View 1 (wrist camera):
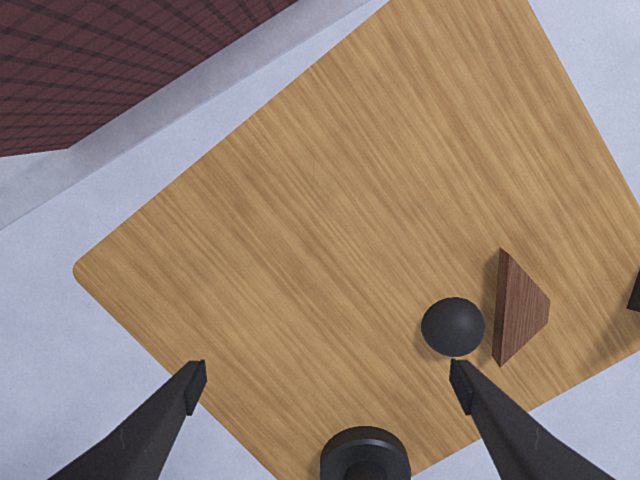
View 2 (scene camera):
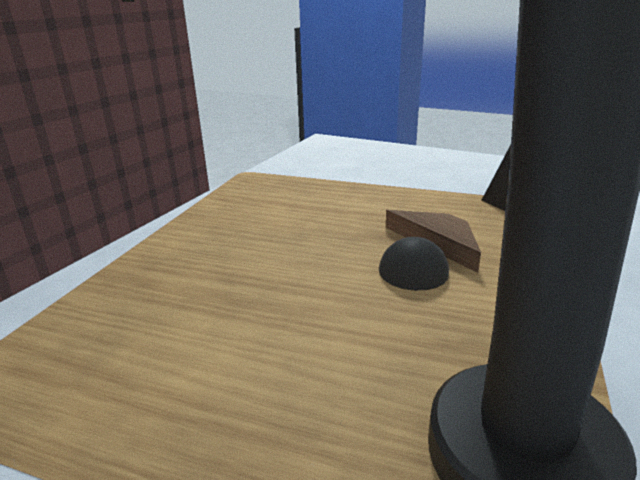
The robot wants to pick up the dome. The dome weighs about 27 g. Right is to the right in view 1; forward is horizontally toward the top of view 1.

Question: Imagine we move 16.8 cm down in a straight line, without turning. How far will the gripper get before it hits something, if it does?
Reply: All the way
